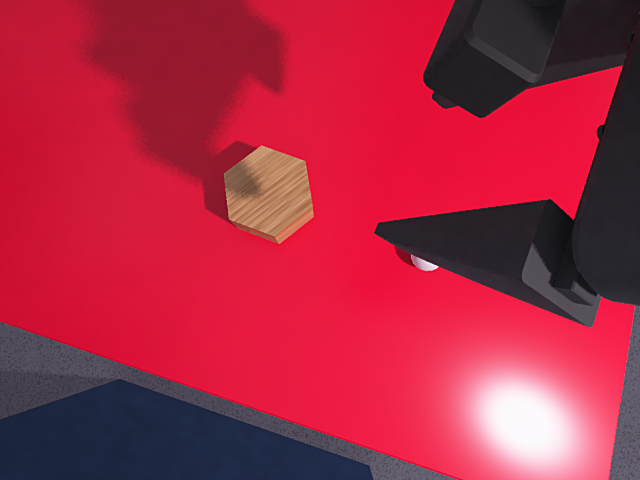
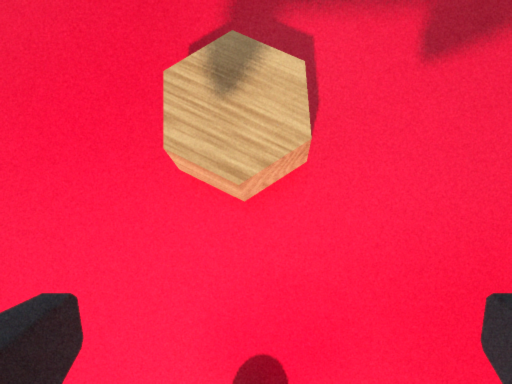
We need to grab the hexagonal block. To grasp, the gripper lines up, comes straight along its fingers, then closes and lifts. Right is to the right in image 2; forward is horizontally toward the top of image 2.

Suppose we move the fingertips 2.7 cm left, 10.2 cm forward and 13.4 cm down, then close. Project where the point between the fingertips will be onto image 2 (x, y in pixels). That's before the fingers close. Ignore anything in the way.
(227, 121)

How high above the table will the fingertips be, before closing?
1.8 cm

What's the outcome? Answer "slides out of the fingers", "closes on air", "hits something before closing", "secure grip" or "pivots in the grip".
hits something before closing

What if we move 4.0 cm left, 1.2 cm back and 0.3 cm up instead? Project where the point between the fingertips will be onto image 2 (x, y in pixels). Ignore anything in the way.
(81, 380)

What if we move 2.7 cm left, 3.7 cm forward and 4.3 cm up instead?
(80, 56)

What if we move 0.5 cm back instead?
(277, 343)

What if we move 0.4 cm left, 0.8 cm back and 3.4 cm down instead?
(263, 341)

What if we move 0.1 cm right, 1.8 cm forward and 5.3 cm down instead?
(278, 256)

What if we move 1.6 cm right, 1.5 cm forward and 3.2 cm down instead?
(330, 258)

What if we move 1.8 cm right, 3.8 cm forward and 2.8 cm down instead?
(338, 180)

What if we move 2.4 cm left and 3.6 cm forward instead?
(173, 157)
